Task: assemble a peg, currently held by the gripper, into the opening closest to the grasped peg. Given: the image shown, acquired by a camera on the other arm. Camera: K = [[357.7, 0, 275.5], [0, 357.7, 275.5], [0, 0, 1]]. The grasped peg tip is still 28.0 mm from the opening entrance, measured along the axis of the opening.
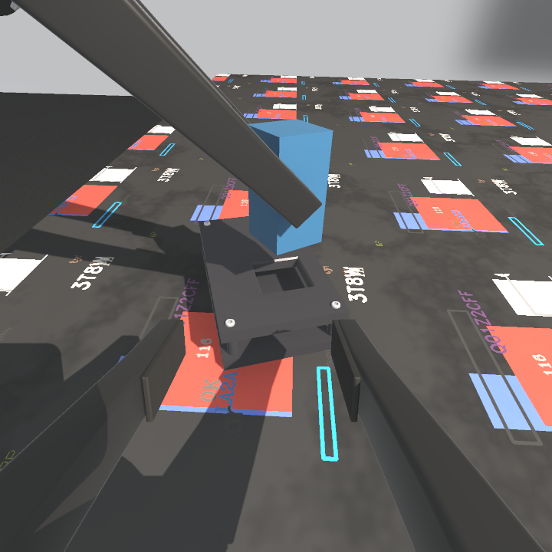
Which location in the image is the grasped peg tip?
(284, 237)
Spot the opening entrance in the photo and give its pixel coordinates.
(281, 274)
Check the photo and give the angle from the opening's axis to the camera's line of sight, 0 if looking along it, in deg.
53°
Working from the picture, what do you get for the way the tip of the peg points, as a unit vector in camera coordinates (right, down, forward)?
[-0.02, 0.83, 0.56]
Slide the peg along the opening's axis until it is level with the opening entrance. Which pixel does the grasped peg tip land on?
(283, 280)
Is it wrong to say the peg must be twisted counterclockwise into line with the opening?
Yes
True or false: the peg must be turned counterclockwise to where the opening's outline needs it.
False
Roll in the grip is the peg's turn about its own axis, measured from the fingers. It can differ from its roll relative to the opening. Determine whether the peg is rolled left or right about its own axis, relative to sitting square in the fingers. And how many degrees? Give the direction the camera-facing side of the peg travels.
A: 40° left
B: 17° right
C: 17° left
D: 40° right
B
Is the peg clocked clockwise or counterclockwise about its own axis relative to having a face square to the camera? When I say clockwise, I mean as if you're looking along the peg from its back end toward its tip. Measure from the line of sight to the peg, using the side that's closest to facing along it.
Counterclockwise
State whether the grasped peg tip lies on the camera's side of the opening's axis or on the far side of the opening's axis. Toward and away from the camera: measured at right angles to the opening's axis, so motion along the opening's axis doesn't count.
Camera's side
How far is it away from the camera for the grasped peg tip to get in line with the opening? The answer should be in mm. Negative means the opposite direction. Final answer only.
+6.0
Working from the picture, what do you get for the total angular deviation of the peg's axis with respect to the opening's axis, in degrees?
3°
